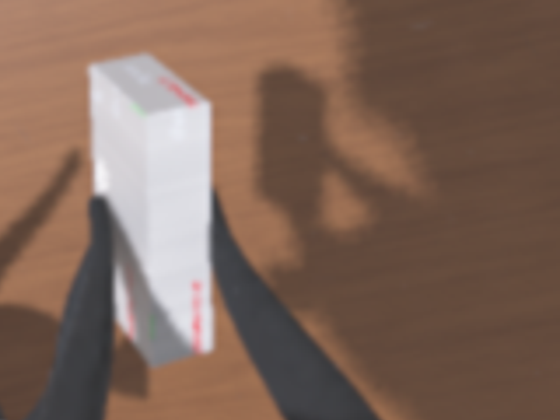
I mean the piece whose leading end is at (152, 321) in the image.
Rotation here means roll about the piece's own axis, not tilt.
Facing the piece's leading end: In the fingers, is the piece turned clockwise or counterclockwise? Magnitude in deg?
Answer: Clockwise, 19.9°
